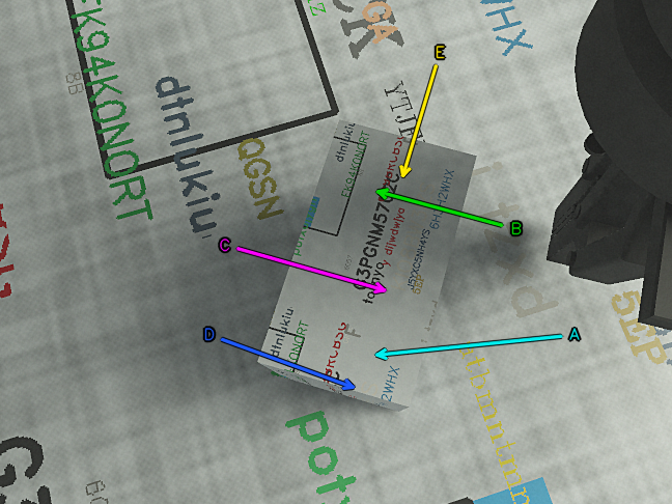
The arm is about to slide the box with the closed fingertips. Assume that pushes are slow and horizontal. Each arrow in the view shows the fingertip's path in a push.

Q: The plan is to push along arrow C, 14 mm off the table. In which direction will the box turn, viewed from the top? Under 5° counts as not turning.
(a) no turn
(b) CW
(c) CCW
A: a
